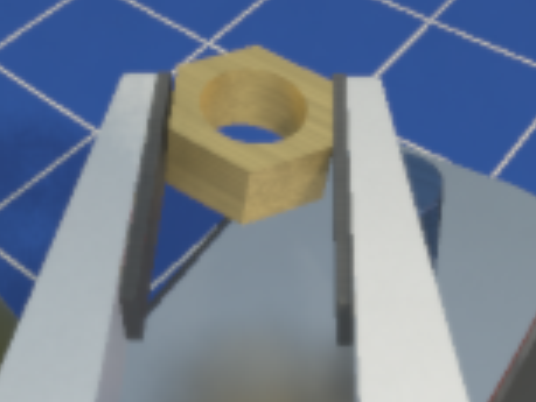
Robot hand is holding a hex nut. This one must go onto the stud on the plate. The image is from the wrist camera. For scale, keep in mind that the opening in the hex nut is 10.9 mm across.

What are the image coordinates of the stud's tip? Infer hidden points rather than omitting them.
[397, 182]

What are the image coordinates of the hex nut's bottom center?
[245, 160]

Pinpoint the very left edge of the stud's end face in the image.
[352, 182]

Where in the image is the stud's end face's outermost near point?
[400, 216]

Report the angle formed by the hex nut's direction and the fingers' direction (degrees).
85

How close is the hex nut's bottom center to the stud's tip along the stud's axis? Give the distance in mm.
2.5 mm

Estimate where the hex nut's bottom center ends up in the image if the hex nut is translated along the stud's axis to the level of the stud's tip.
[246, 176]
